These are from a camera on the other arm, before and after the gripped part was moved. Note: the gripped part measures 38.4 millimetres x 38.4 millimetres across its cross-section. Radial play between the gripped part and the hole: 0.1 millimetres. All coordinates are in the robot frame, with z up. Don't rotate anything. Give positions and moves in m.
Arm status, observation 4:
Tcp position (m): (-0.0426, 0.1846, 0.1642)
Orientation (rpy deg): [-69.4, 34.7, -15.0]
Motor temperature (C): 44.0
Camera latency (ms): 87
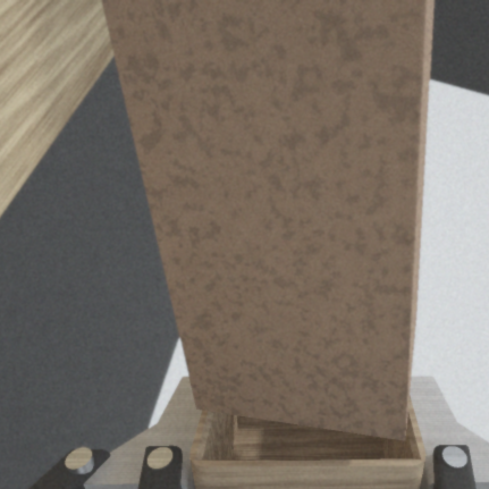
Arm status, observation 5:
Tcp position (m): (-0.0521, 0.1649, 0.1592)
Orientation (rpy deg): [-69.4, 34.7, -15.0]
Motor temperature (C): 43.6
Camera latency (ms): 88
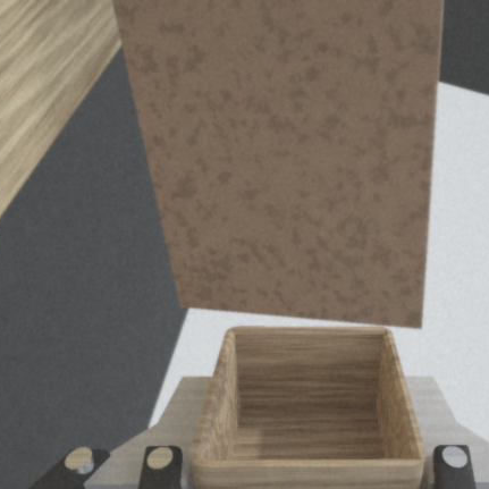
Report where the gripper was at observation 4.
(-0.0426, 0.1846, 0.1642)
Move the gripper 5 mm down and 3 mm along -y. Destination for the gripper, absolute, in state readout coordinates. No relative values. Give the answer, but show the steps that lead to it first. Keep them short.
Now at (-0.0521, 0.1649, 0.1592)
Move by (0.0000, -0.0030, -0.0050)
x: -0.0521 + 0.0000 = -0.0521
y: 0.1649 - 0.0030 = 0.1619
z: 0.1592 - 0.0050 = 0.1542
So: (-0.0521, 0.1619, 0.1542)
